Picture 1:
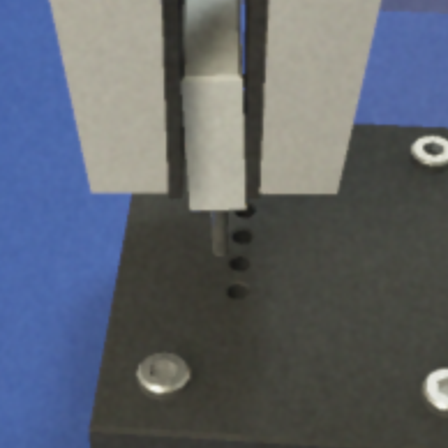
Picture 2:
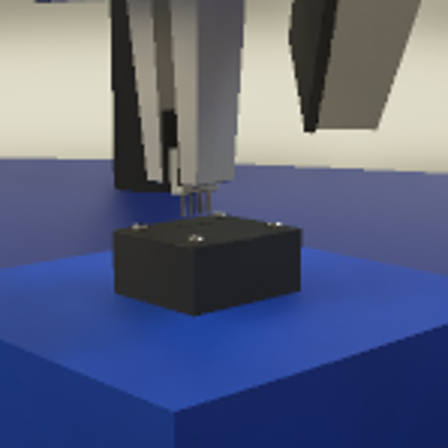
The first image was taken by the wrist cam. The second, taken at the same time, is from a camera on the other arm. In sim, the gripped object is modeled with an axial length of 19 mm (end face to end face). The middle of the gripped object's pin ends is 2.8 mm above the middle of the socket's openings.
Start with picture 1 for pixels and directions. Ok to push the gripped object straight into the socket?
No. Swing the gripped object's upper end 2.6° right, pivoting on its tip. Roll it 4.1° clockwise, as seen from its upper end. Move the gripped object 1.9 mm right and 2.0 mm towards the camera. Then guide it straight in.
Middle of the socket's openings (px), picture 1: (241, 248)
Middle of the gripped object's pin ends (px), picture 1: (220, 210)
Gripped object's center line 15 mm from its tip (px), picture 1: (214, 69)
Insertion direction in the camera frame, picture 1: [0.01, 0.65, 0.76]
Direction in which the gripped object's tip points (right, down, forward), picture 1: [0.05, 0.65, 0.75]
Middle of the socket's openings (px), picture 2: (195, 225)
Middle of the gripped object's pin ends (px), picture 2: (195, 214)
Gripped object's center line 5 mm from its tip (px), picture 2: (195, 197)
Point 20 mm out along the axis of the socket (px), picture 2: (195, 155)
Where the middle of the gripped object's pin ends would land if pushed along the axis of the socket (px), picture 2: (196, 223)
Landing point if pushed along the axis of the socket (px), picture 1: (220, 233)
